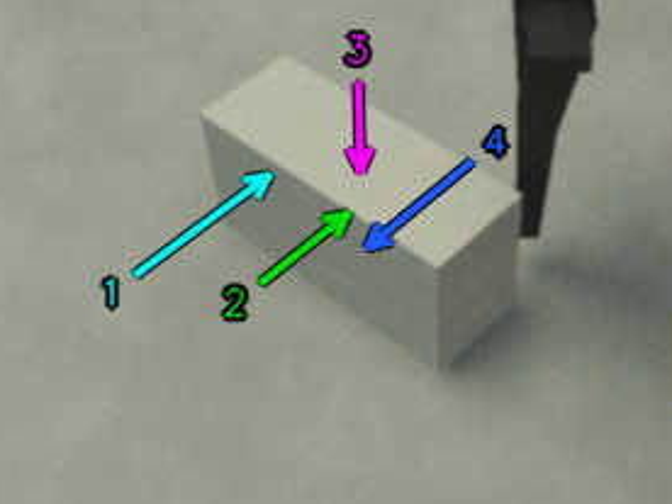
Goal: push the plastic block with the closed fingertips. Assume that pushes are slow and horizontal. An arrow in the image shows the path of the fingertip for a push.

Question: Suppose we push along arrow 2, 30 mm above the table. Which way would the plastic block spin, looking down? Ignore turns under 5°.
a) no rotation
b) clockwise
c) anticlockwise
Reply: a
